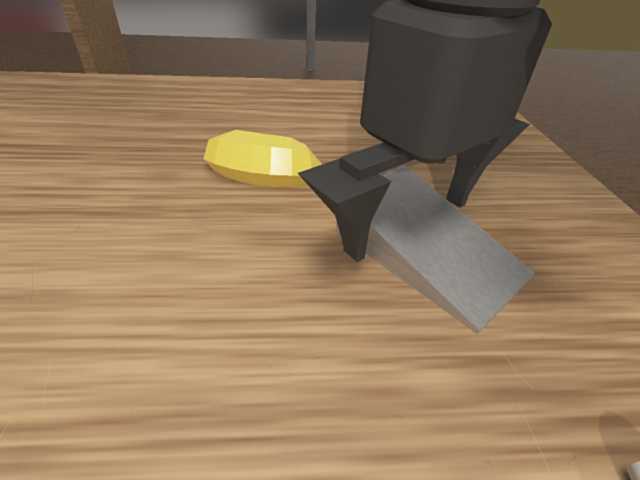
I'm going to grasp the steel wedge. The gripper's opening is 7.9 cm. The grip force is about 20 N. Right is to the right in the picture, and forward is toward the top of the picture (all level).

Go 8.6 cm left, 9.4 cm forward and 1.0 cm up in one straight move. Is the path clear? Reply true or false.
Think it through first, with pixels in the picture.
Path of the gripper's tip: (409, 226) to (274, 133)
Height above the table: 1.1 cm to 2.1 cm
After 9.5 cm, a finger hits the banana at (248, 164).
Answer: false
